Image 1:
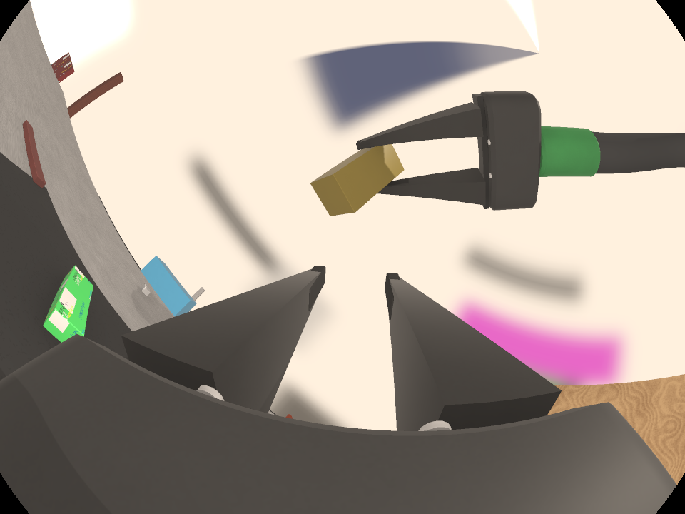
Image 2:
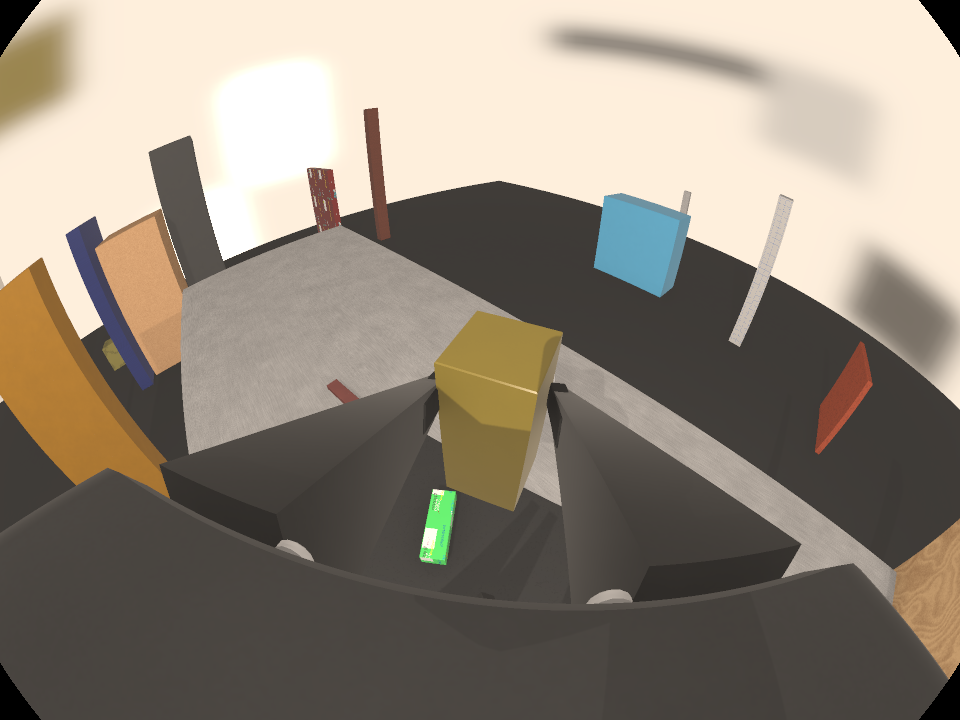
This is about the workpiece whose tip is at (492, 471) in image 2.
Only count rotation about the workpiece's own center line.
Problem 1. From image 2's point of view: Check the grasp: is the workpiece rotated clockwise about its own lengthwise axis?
Yes

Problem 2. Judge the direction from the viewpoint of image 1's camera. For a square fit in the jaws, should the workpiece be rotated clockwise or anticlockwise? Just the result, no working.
Clockwise

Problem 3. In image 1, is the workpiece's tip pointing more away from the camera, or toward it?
Toward

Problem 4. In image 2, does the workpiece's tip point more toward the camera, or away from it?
Away

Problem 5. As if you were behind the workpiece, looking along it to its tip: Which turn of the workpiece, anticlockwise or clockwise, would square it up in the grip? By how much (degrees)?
16° anticlockwise
